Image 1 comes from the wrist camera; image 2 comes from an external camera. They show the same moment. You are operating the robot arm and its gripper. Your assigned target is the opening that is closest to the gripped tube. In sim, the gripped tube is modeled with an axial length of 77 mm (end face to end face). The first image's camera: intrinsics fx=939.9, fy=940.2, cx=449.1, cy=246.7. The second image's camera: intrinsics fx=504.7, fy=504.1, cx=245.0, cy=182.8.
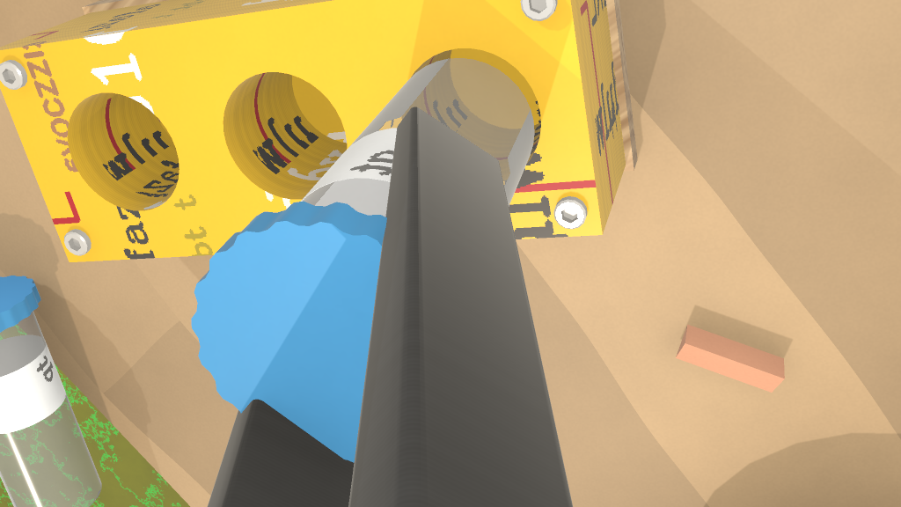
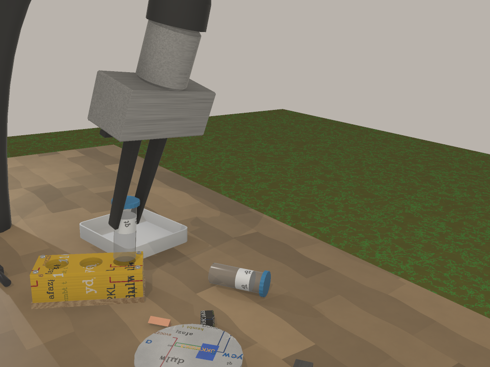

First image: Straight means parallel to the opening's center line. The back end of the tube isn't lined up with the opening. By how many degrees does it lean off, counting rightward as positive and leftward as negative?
+3°
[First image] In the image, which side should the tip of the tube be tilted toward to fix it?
Right
